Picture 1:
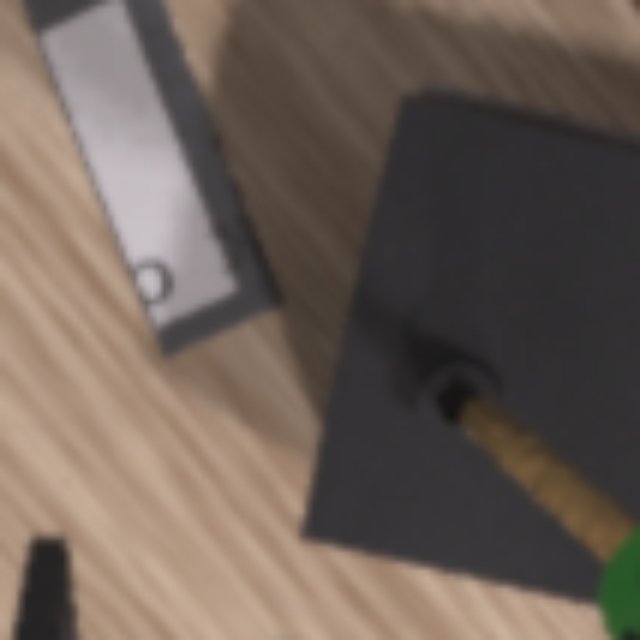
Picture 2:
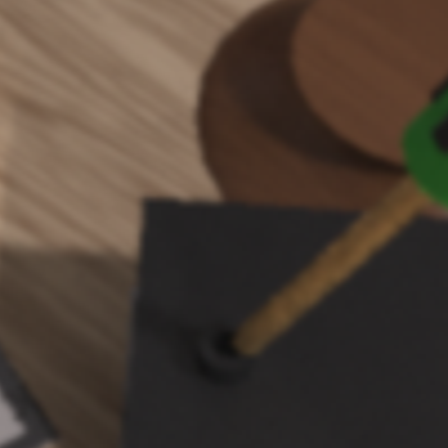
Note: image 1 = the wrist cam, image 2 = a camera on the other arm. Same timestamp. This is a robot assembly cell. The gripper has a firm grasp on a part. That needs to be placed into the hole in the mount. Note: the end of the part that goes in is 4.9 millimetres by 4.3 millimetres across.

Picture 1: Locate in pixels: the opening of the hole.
[458, 403]

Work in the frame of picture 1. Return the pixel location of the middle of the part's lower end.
[479, 416]

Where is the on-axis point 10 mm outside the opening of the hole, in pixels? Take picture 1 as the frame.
[452, 418]

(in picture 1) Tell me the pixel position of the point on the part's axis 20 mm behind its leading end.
[536, 467]

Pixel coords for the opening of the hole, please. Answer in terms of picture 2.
[227, 344]

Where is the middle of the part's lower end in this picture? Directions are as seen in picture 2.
[245, 342]

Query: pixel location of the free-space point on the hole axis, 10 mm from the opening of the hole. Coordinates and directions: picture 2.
[233, 312]

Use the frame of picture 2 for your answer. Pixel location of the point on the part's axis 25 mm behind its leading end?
[323, 274]

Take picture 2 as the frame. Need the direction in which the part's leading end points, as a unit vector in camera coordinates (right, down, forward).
[-0.33, 0.43, 0.84]

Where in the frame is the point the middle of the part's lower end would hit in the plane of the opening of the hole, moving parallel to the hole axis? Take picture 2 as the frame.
[244, 348]

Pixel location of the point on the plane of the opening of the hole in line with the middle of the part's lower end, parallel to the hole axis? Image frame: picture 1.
[480, 413]

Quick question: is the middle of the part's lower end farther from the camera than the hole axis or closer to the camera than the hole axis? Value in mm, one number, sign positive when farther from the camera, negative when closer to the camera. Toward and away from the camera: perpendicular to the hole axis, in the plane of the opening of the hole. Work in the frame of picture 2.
-0.2

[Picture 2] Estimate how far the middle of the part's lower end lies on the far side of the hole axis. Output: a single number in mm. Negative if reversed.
-0.2

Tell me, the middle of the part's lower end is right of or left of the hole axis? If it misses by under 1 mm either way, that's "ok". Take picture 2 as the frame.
right

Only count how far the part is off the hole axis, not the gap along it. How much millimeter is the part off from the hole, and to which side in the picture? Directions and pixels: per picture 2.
2.8 mm to the right

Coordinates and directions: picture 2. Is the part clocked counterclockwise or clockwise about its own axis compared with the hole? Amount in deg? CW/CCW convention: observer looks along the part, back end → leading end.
Hard to tell from this view: probably between 1° counterclockwise and 34° counterclockwise. A closer look or another angle would help.

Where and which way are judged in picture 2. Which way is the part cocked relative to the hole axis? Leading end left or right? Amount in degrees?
23° left

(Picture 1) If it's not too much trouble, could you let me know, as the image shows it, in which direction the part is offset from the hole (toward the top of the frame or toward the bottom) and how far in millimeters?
Toward the bottom of the frame, 1.3 mm
